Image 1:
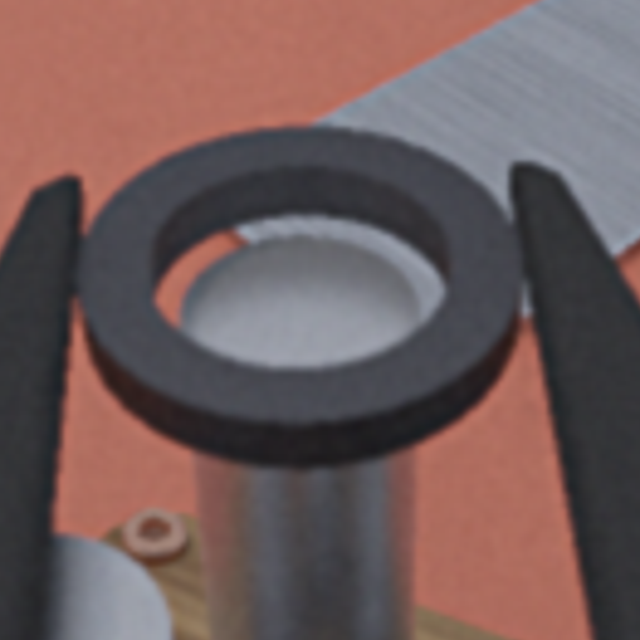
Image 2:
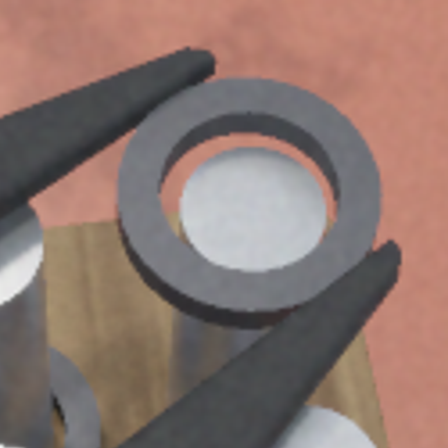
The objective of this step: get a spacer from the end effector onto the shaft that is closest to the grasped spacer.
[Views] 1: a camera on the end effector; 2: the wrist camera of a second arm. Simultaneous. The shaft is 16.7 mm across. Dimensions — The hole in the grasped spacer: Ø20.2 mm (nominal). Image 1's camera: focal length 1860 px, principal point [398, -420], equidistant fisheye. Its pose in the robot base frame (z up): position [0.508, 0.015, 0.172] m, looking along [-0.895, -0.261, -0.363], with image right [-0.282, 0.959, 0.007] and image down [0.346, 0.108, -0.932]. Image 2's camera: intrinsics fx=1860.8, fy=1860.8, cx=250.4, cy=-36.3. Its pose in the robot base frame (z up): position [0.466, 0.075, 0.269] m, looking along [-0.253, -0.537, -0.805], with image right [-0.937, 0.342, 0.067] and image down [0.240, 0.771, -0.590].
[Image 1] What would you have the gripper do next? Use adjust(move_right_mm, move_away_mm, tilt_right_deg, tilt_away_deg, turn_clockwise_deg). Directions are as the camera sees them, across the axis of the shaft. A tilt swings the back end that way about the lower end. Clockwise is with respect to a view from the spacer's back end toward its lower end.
adjust(-0.1, 1.1, 0, 0, 0)
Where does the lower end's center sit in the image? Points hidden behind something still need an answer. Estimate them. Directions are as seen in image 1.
[301, 312]
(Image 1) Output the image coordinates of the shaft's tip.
[299, 313]
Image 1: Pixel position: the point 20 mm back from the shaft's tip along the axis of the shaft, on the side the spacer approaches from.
[292, 85]
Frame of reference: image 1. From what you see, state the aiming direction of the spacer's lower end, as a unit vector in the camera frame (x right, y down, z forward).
[0.00, 0.93, 0.37]
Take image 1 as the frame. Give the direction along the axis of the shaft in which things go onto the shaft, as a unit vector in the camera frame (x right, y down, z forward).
[-0.01, 0.93, 0.36]
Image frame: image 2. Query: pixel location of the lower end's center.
[247, 210]
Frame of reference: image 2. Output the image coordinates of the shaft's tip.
[253, 209]
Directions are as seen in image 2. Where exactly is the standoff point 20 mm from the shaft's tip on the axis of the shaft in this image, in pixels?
[266, 117]
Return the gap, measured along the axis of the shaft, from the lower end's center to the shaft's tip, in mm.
1 mm
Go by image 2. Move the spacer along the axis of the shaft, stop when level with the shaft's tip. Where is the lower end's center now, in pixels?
[246, 215]
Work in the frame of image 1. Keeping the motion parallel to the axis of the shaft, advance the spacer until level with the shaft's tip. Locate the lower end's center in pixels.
[301, 324]
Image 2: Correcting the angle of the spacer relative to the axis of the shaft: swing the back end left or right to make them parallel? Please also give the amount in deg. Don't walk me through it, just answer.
0°
